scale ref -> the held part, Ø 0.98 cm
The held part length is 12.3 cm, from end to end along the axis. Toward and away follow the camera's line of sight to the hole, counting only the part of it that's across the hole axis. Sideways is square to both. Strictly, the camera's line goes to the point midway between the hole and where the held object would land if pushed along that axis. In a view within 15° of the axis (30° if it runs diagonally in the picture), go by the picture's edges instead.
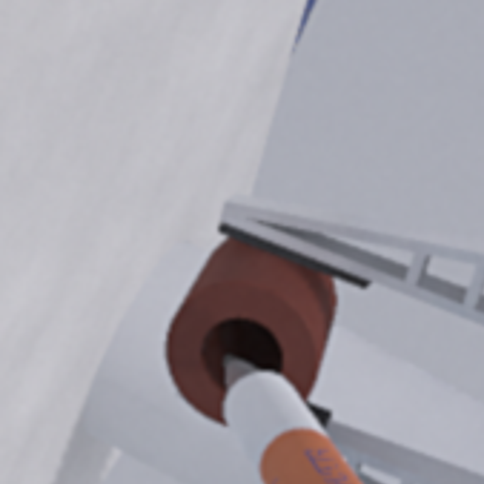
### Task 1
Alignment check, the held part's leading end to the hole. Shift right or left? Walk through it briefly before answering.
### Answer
Leading end at [228, 358], hole at [242, 357]
Gap along the axis ≈ 0.3 mm
Pushed straight in, it lands at [228, 357]
Its miss has a component of 12.2 px left
Scale that way ≈ 7.21 px/mm
Offset = 12.2 / 7.21 = 1.7 mm
=> Right
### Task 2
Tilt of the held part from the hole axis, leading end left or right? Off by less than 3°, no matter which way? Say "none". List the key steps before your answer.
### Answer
Leading end at [228, 358]
30 mm back along its center line: [282, 439]
If it were straight, that would be at [192, 438]
The difference has a component of 82.8 px right
At about 8.15 px/mm, that's 82.8 / 8.15 = 10.2 mm
Its tail end leans asin(10.2 / 30) = 20° that way, so its leading end points left
=> Left
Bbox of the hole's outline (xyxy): [200, 317, 283, 397]
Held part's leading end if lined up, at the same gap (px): [241, 358]
